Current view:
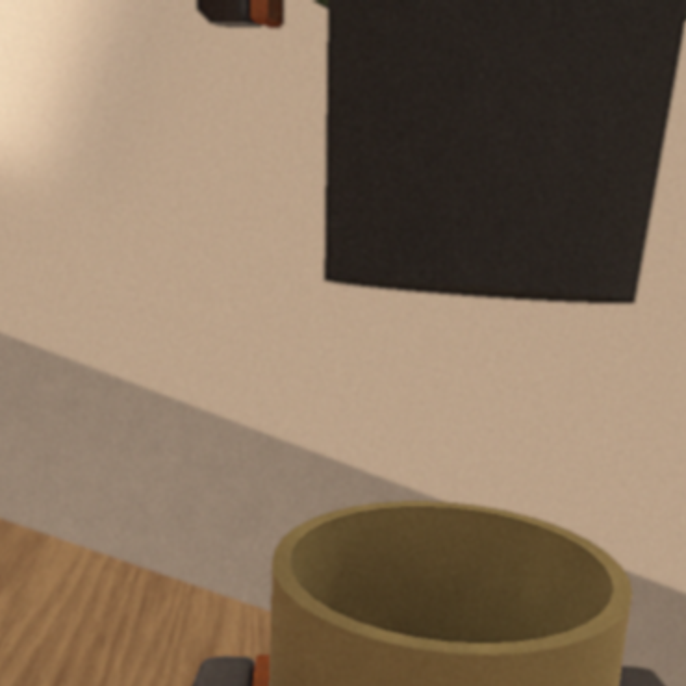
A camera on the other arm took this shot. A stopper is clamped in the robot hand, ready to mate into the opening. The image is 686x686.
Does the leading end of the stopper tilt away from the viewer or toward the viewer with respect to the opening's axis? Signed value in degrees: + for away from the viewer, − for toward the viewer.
-10
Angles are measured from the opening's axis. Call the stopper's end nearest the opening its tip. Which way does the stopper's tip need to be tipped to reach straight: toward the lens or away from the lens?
Away from the lens, by 10°.
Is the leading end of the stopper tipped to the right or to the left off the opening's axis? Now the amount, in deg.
left, 1°
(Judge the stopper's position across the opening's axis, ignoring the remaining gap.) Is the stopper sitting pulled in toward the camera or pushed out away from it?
Pushed out away from the camera, 3.1 mm.
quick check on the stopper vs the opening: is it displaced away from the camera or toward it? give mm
away from the camera, 3.1 mm
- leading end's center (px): (476,292)
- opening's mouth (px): (448,563)
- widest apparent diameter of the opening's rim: 322 px
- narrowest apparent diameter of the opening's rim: 134 px
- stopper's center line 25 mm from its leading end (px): (502,12)
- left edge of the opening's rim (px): (293,548)
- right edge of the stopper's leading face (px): (632,303)
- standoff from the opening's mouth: 26.4 mm
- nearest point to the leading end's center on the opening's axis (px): (471,296)
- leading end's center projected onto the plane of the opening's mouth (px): (454,551)
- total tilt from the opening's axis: 10°
